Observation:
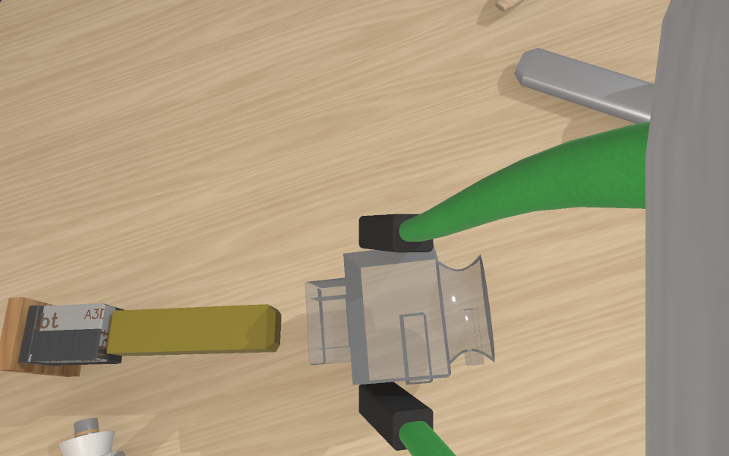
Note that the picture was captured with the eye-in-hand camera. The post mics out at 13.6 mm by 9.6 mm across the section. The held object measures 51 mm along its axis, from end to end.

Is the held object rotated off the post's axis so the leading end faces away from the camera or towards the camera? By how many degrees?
towards, 0.4°
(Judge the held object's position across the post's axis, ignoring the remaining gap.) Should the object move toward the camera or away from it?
away
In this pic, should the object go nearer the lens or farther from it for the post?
Farther
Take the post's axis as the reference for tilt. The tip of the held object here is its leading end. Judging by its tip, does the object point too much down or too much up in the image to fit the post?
down
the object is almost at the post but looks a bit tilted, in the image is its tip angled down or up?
its tip is angled down.
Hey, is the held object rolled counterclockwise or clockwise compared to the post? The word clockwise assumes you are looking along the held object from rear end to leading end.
counterclockwise
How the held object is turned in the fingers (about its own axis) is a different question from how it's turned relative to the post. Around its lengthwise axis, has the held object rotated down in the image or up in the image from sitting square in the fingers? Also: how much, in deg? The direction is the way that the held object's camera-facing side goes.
up, 13.0°
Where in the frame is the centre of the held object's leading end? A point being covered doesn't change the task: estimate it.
[315, 324]
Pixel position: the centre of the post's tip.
[277, 328]
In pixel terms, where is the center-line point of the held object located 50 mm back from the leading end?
[484, 307]
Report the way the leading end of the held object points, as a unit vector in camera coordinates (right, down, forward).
[-0.98, 0.12, 0.14]
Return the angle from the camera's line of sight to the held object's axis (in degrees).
75.0°
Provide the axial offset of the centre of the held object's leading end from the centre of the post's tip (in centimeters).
1.39 cm
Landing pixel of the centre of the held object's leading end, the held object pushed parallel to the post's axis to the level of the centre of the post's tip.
[271, 325]
